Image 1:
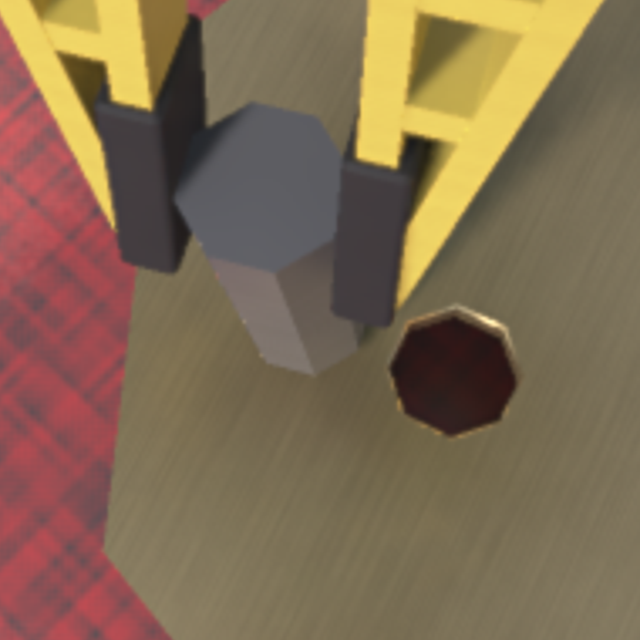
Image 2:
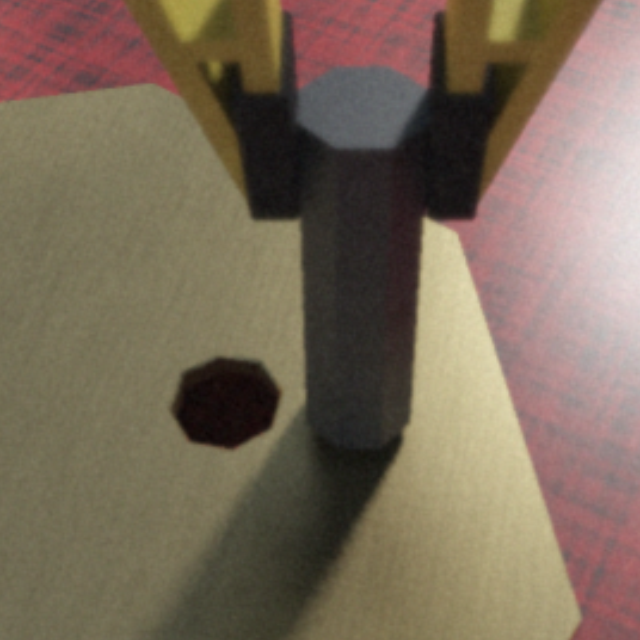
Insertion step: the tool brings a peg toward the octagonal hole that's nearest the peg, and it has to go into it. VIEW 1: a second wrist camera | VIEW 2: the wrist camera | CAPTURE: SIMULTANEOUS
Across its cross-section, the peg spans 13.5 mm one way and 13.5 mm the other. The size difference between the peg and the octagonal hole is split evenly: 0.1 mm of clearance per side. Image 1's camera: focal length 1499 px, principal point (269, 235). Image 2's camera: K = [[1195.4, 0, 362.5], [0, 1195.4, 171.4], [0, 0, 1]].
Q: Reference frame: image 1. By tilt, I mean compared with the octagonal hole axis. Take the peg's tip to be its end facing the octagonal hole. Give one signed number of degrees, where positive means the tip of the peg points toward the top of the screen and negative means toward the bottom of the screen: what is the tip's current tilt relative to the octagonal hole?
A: 3.7
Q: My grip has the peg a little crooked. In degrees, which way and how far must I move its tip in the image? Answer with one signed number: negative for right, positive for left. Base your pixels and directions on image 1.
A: 1.9°
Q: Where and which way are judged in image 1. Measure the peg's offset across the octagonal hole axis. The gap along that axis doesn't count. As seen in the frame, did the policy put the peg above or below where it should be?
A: Above
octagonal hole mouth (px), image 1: (454, 371)
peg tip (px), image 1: (306, 312)
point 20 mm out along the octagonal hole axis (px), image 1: (465, 325)
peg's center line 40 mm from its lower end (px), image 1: (273, 218)
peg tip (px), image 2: (358, 405)
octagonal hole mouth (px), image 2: (225, 400)
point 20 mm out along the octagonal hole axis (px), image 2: (212, 307)
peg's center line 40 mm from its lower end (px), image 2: (362, 177)
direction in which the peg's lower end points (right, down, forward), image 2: [-0.01, 0.74, 0.67]
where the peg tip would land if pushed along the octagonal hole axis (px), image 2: (358, 412)
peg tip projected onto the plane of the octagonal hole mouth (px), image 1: (307, 316)
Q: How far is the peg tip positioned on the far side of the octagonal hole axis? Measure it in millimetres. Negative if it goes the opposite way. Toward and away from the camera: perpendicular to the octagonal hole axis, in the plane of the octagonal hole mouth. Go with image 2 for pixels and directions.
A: -3.9
